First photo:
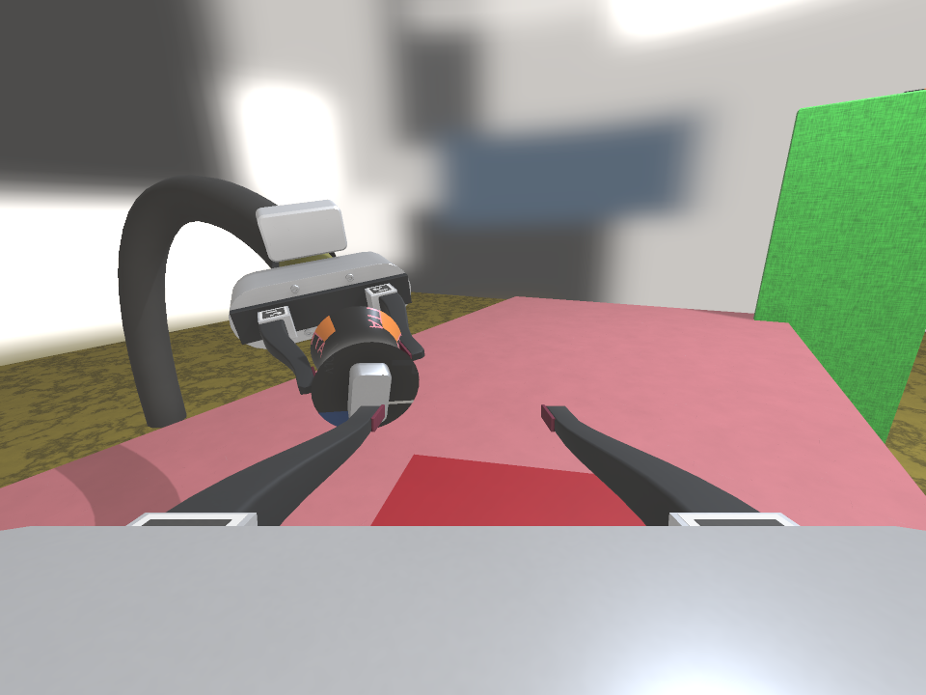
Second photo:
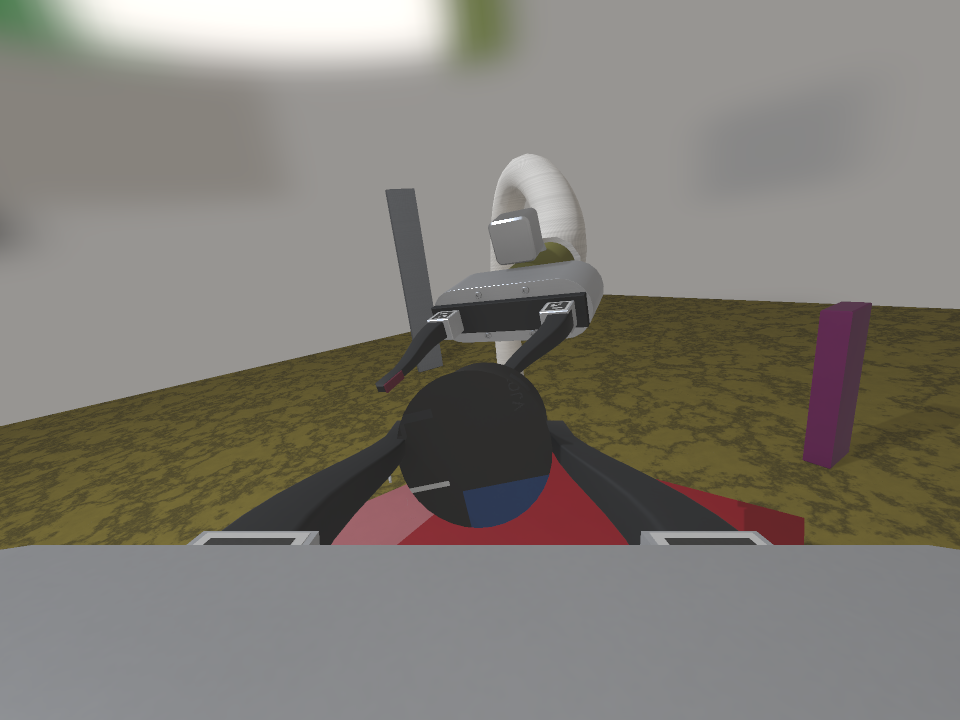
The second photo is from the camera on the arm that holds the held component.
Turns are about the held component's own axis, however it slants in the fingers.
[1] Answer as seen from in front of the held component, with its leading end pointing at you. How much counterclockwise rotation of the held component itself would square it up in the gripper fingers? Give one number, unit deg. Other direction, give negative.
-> 14
